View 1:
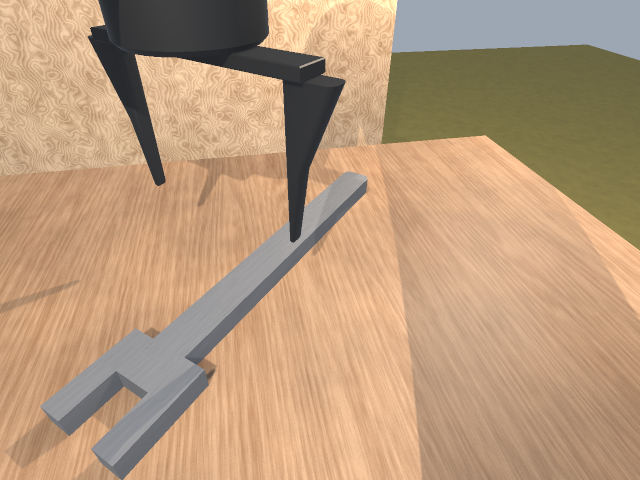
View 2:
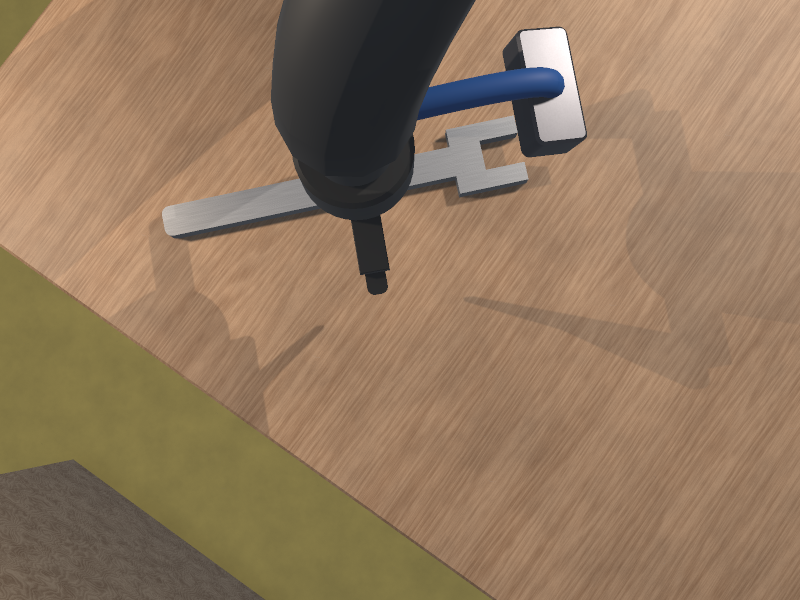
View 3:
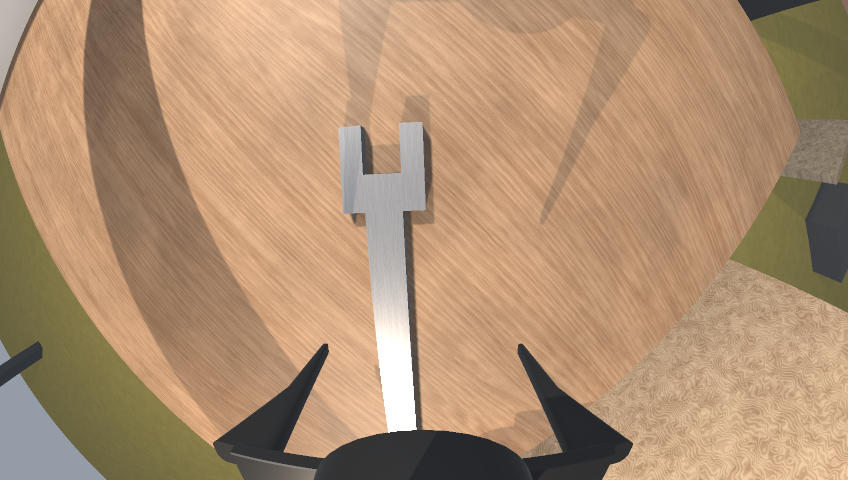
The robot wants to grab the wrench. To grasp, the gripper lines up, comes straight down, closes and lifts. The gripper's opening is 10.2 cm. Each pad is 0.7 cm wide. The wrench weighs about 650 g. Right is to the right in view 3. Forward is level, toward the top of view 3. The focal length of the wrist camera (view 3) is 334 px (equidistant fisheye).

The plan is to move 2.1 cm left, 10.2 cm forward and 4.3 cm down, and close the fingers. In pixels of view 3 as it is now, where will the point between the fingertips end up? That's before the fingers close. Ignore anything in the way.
[385, 151]

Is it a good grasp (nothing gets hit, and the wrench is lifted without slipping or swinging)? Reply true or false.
false
